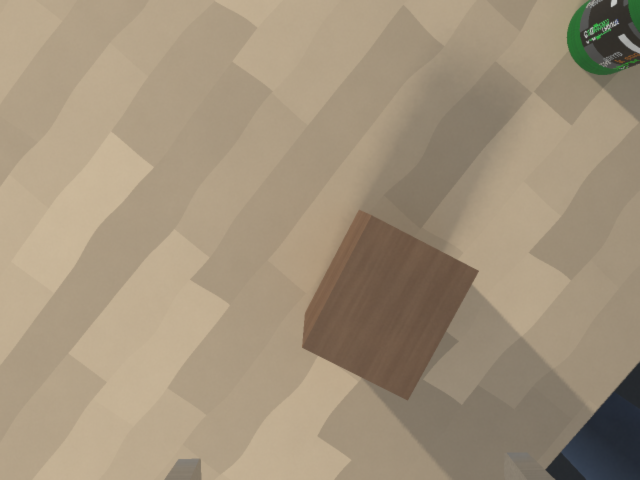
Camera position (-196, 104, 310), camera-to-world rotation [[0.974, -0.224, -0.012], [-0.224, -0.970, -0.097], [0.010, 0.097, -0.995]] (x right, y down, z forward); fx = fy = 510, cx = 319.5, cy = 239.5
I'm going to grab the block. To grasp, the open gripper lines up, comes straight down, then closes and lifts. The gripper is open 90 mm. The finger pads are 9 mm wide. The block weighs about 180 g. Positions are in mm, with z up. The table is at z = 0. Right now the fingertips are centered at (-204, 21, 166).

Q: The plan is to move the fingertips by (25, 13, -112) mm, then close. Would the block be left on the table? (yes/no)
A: no
